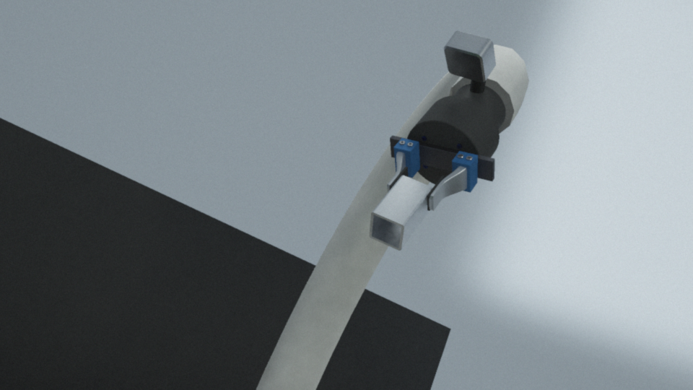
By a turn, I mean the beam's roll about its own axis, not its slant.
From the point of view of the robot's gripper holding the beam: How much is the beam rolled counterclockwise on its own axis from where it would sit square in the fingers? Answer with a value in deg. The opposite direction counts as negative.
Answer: +9.8
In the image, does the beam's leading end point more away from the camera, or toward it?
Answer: toward
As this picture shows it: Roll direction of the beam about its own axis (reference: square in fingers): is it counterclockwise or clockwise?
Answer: clockwise
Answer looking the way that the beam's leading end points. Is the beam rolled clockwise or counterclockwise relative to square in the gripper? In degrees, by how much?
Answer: counterclockwise, 9.8°
